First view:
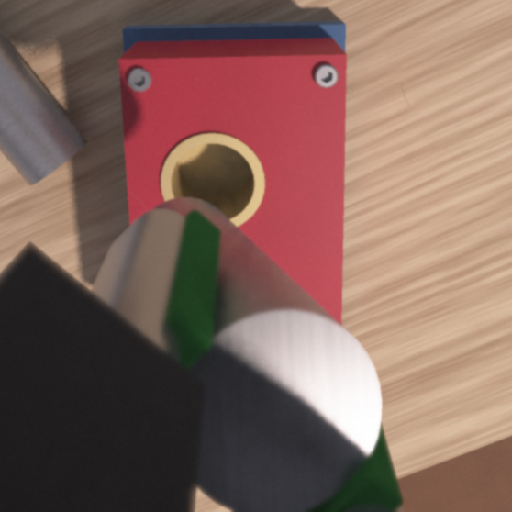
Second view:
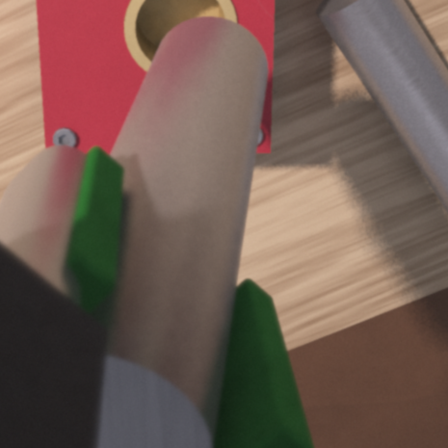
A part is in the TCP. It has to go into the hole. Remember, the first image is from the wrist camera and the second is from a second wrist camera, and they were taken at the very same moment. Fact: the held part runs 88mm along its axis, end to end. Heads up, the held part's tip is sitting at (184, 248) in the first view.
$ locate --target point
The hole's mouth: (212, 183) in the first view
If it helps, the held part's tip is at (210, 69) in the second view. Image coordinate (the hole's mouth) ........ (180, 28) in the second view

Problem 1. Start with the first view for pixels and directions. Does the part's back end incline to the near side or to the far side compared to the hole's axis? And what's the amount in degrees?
Near side, 13°
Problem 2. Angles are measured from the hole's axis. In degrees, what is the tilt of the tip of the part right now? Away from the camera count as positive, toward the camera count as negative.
+13°
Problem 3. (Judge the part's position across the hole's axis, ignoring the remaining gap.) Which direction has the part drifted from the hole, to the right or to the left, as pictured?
It has drifted to the left.
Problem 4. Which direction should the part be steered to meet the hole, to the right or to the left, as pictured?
It should be steered to the right.
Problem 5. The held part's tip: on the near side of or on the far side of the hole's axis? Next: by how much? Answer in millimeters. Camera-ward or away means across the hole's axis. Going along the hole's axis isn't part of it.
Far side, 1 mm
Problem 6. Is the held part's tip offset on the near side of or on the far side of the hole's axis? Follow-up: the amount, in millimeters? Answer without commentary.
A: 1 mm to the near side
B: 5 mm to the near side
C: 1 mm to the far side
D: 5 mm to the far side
C
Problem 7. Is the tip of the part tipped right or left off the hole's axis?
Left
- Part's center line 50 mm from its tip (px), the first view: (221, 313)
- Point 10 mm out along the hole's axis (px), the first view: (211, 195)
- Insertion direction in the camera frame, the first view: [0.00, -0.29, 0.96]
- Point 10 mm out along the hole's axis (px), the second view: (182, 36)
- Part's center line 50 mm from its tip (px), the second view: (167, 217)
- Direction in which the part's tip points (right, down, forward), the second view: [0.20, -0.47, 0.86]
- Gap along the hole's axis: 43 mm
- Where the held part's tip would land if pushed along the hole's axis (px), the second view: (198, 25)
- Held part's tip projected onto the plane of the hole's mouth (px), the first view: (196, 186)
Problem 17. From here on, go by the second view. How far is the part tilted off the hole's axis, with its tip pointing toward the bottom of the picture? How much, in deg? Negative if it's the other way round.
-11
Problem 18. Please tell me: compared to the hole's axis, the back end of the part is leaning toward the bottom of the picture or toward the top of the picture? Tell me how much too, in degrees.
Down, 11°
